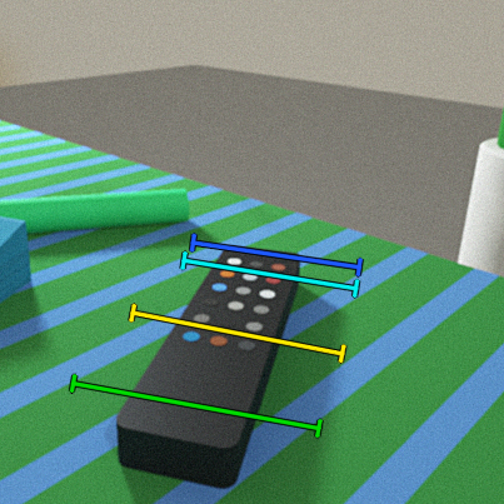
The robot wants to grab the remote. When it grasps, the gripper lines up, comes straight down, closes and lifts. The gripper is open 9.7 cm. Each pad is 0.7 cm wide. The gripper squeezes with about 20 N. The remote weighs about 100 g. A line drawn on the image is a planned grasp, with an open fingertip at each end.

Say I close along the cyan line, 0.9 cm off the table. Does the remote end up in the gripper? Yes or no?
Yes
